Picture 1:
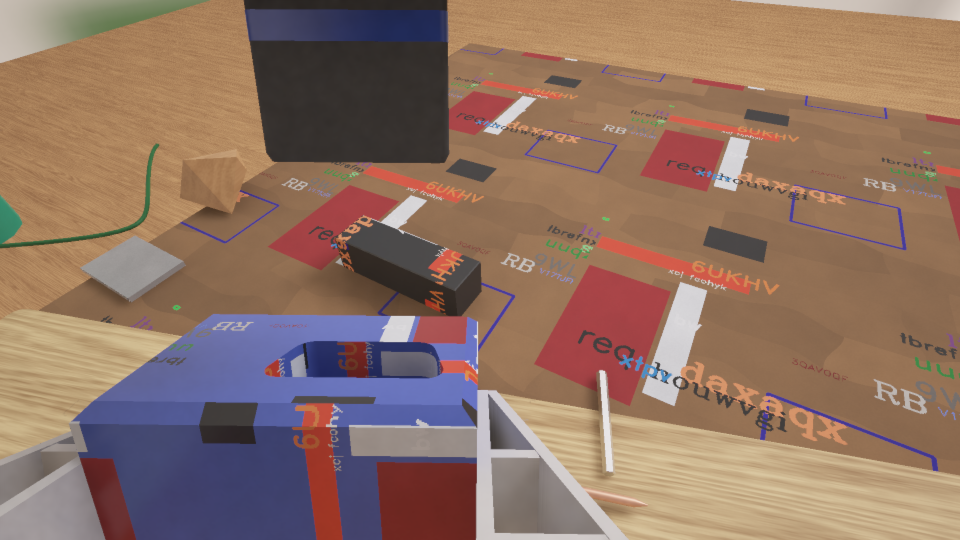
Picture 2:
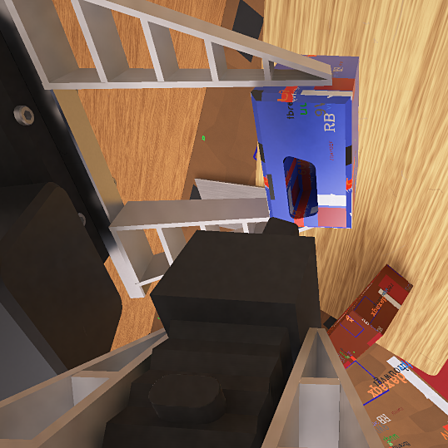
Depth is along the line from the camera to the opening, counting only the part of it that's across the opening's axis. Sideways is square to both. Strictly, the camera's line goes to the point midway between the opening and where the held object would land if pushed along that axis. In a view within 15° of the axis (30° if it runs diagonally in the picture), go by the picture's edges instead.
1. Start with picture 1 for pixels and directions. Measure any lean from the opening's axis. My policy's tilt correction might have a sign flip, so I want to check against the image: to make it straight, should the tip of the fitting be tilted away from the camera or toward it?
The tip should be tilted toward the camera.
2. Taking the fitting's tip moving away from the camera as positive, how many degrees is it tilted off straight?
2°
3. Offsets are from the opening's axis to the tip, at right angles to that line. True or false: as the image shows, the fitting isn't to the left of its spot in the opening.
True
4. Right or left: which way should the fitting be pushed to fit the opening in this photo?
It should be pushed to the left.
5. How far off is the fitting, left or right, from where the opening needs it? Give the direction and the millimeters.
2.3 mm right
